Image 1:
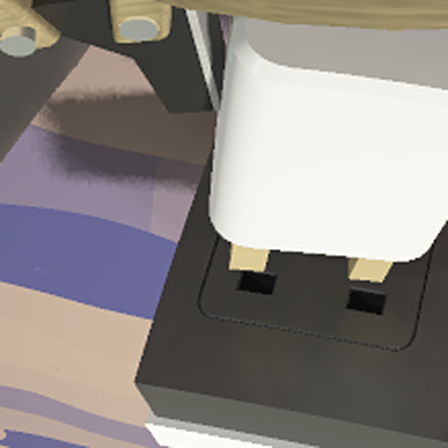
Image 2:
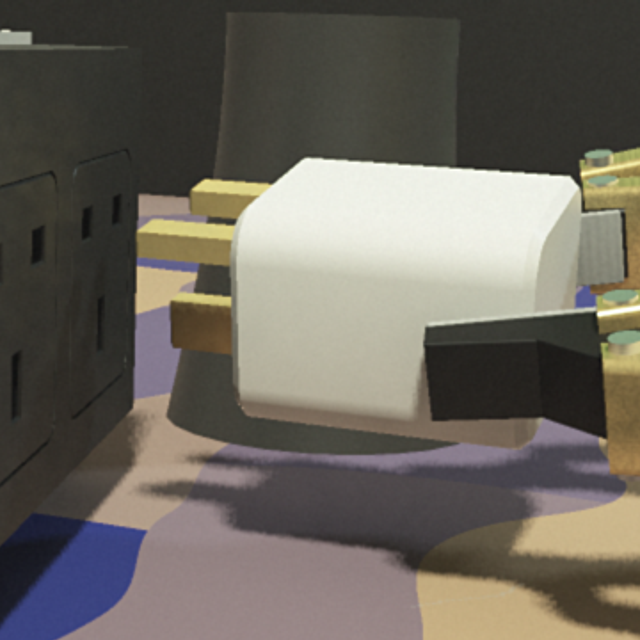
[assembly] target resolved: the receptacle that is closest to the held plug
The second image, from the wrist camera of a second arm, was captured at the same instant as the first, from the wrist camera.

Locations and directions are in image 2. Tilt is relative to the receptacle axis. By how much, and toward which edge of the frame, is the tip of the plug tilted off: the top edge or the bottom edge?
2° toward the top edge
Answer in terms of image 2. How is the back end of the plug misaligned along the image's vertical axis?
Tilted down
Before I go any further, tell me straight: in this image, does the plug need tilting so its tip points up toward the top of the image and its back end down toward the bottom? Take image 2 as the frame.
No
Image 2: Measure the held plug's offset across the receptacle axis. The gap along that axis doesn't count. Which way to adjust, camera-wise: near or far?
Near.
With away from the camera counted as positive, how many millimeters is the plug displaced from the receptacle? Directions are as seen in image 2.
2.2 mm
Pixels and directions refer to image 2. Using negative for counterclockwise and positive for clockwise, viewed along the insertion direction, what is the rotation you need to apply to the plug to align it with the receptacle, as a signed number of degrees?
+12°
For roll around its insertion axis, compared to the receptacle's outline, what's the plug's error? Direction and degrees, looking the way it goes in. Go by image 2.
Counterclockwise 12°
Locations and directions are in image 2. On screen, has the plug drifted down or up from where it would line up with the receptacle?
Up
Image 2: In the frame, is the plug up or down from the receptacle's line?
It's up from the line in the frame.
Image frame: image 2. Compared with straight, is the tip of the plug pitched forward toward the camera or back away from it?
The tip is pitched back away from the camera.
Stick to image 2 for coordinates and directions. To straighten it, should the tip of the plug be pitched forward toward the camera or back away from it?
The tip should be pitched forward toward the camera.
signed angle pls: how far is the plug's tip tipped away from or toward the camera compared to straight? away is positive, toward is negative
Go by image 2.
+12°
